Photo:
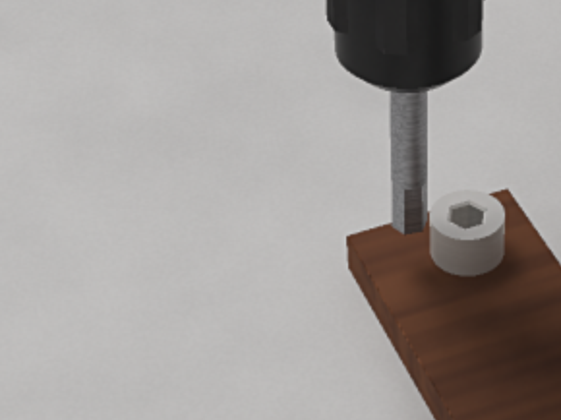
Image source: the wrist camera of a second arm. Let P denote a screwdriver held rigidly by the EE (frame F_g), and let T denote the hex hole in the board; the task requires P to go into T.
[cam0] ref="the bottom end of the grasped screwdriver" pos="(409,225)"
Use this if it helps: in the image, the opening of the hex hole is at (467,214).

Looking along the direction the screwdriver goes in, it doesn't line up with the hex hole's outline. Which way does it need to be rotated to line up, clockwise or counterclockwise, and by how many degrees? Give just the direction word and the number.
counterclockwise 8

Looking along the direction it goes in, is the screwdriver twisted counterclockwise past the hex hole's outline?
No.

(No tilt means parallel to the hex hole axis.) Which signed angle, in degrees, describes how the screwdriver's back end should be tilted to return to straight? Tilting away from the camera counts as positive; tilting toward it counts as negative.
-2°

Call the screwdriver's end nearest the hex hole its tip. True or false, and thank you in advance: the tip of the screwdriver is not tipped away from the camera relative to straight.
True

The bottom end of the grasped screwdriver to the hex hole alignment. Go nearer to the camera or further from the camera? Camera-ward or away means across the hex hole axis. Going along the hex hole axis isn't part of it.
further

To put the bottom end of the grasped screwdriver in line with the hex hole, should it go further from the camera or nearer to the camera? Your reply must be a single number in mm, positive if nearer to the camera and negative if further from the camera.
-2.6

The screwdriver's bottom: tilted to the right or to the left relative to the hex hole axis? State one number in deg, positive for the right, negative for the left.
-1
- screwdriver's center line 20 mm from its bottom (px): (408,129)
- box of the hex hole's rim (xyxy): [450, 202, 484, 226]
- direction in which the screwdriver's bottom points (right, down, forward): [0.05, 0.76, 0.65]
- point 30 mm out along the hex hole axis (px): (466,72)

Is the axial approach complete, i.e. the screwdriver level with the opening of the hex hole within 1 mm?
yes
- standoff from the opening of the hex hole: 0.2 mm
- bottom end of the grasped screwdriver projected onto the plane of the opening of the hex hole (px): (409,226)
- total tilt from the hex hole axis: 2 degrees
